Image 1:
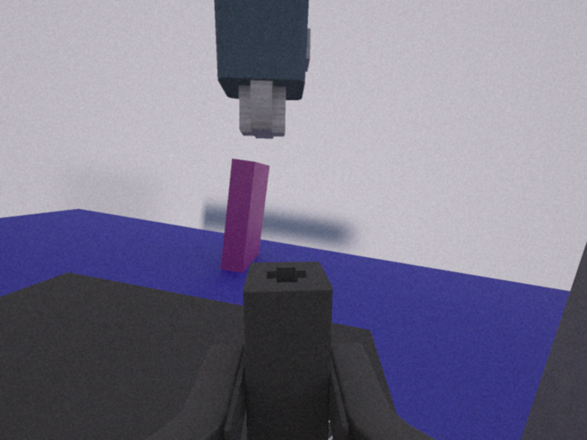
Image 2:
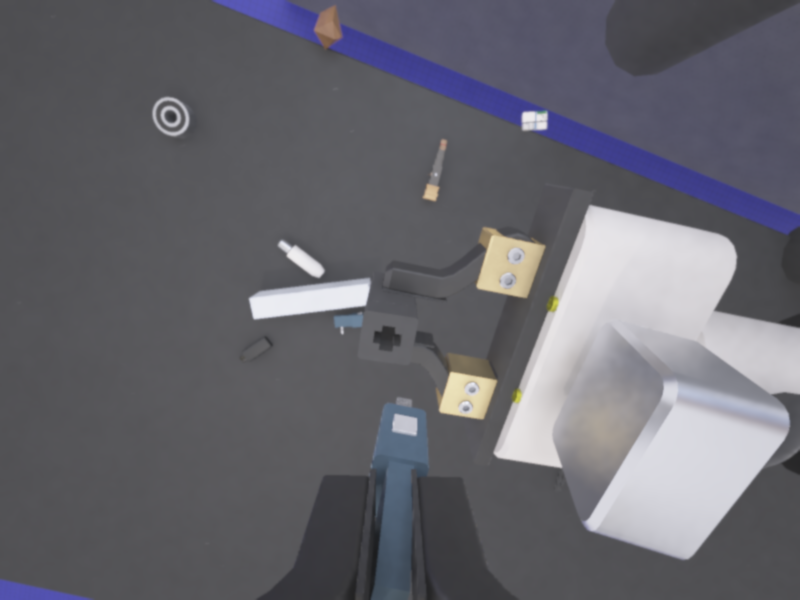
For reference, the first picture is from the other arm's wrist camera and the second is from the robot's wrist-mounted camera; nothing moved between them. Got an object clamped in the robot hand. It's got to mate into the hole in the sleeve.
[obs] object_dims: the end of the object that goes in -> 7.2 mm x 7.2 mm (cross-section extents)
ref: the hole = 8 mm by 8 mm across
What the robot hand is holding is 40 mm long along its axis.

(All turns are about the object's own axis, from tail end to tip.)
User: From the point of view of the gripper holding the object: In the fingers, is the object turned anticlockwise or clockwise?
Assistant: clockwise

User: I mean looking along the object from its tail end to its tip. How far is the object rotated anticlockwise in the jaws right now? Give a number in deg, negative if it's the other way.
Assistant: -10

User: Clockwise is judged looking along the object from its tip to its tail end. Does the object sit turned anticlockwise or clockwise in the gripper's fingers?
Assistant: anticlockwise

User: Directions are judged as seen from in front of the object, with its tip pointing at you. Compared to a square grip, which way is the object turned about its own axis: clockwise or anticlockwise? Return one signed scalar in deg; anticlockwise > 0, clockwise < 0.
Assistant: 10
